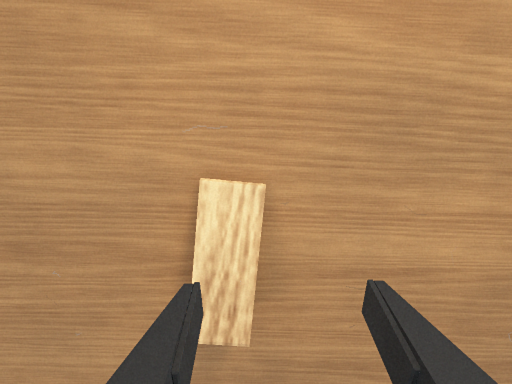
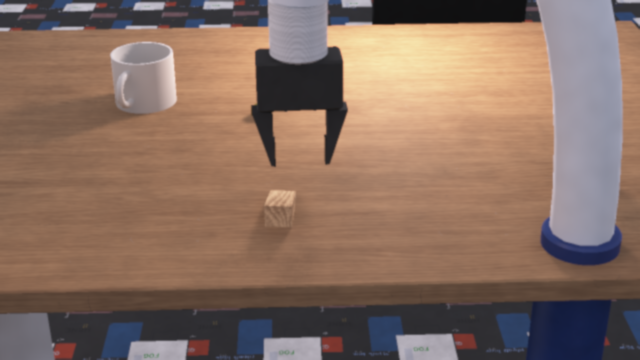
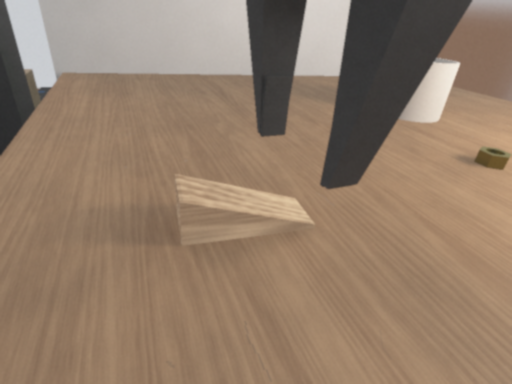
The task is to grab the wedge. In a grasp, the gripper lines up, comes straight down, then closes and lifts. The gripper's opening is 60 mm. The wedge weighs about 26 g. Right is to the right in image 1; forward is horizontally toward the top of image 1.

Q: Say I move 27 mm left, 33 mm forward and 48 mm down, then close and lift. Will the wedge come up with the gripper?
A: No

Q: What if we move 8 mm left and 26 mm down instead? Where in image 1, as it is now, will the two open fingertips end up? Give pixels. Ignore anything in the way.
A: [194, 255] and [327, 253]

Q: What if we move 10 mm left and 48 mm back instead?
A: [187, 381] and [324, 379]

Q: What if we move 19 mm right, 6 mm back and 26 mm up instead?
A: [255, 377] and [455, 373]
